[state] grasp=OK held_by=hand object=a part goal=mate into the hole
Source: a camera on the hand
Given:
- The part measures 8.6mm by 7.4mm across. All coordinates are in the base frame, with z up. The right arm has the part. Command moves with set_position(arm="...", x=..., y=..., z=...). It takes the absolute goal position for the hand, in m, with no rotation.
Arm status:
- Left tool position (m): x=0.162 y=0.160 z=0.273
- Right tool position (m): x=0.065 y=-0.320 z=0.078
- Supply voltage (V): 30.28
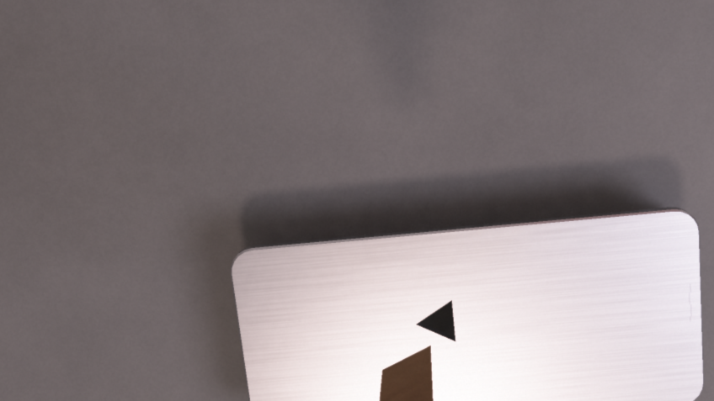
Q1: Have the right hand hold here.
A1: set_position(arm="right", x=0.065, y=-0.320, z=0.078)
